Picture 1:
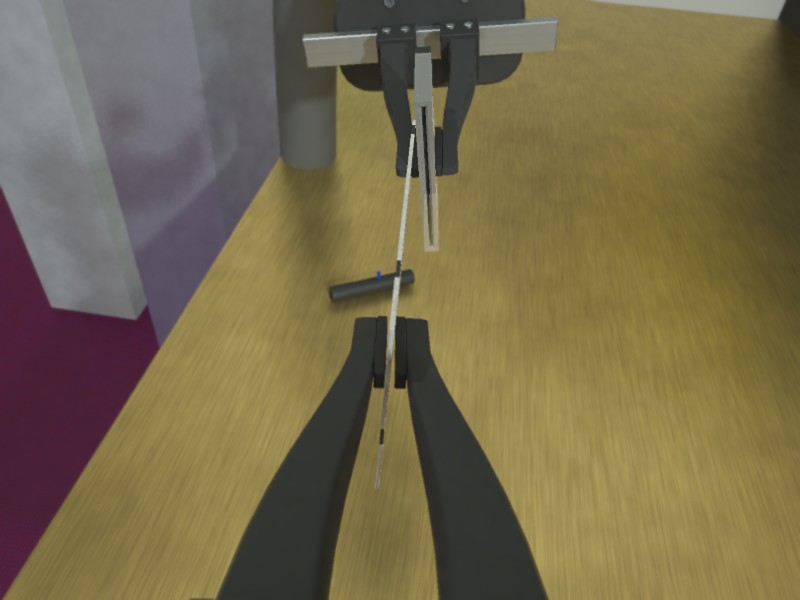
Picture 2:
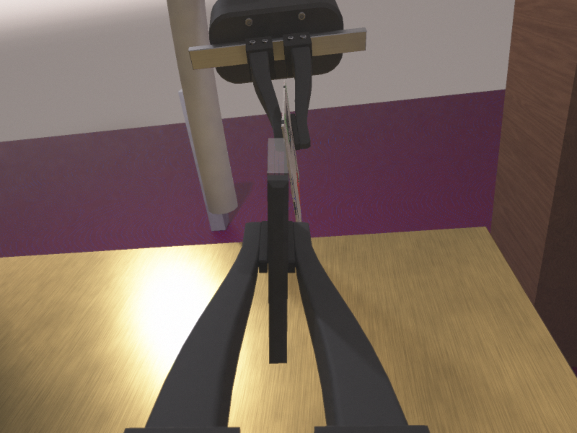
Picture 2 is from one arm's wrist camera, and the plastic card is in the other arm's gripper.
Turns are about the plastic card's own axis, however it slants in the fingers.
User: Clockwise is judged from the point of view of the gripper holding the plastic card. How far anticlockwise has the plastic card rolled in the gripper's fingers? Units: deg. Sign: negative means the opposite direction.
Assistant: -3
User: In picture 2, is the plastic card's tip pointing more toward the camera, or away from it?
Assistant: toward
